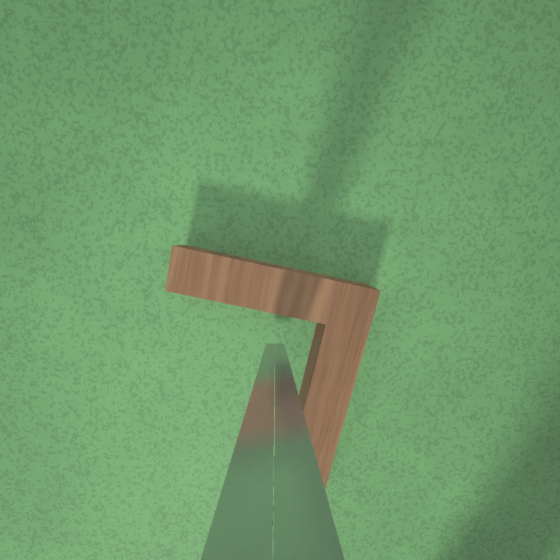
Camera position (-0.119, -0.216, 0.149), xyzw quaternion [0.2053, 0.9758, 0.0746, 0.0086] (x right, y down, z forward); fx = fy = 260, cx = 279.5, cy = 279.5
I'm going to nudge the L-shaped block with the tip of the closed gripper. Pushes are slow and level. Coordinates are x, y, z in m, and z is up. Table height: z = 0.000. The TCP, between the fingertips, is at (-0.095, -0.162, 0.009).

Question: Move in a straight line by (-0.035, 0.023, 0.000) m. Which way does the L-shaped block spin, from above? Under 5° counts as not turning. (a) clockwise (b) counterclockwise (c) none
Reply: c

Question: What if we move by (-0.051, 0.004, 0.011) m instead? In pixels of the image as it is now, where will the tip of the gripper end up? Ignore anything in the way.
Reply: (368, 322)

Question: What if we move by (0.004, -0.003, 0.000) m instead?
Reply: (267, 344)

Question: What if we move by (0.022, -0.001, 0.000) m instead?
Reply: (238, 359)
